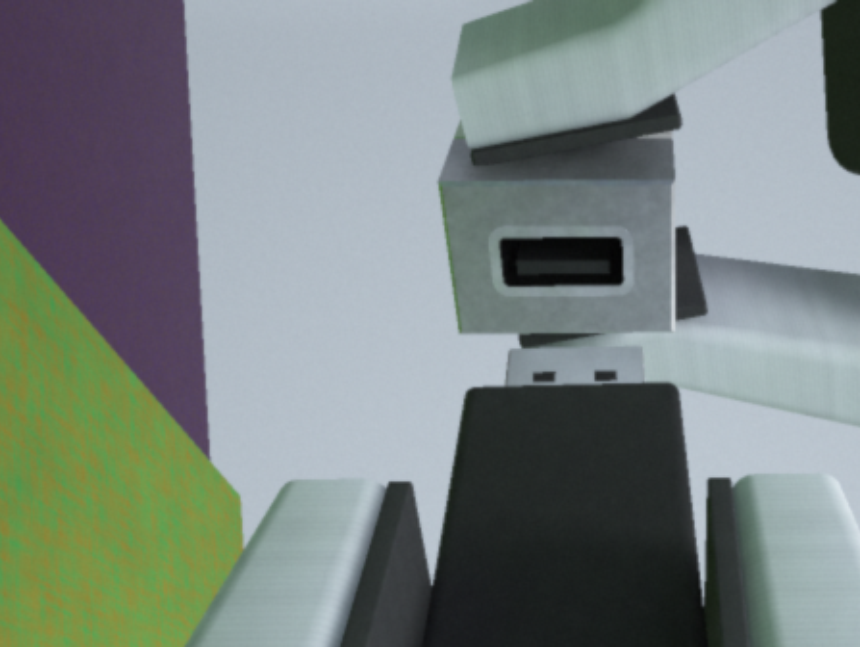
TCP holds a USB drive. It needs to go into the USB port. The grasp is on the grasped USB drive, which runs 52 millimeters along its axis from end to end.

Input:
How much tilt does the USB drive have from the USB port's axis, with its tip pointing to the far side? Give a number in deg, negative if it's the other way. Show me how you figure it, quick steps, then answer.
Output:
If it were straight, the USB drive would be seen about 27° from end-on
It's seen about 27° from end-on
Its back end leans 27 - 27 = 0°
=> 0

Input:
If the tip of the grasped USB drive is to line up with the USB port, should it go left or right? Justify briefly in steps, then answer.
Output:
Tip at x=577, y=369, USB port at x=562, y=261
Gap along the axis ≈ 20.8 mm
Pushed straight in, it lands at x=585, y=273
Its miss has a component of 24.0 px right
Scale that way ≈ 9.72 px/mm
Offset = 24.0 / 9.72 = 2.5 mm
=> left

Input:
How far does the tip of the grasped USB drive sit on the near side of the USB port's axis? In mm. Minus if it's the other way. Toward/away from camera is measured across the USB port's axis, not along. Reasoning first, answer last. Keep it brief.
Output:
Tip at x=577, y=369, USB port at x=562, y=261
Gap along the axis ≈ 20.8 mm
Pushed straight in, it lands at x=585, y=273
Its miss has a component of 8.4 px to the far side
Scale that way ≈ 9.44 px/mm
Offset = 8.4 / 9.44 = 0.9 mm
=> -0.9

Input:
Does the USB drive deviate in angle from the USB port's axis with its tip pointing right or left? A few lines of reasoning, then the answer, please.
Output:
Tip at x=577, y=369
30 mm back along its center line: x=572, y=569
If it were straight, that would be at x=560, y=569
The difference has a component of 11.9 px right
At about 14.08 px/mm, that's 11.9 / 14.08 = 0.8 mm
Its back end leans asin(0.8 / 30) = 2° that way, so its tip points left
=> left

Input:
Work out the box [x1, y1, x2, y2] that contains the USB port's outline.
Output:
[498, 236, 624, 286]

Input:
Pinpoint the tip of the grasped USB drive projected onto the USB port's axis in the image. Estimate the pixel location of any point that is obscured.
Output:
x=550, y=356
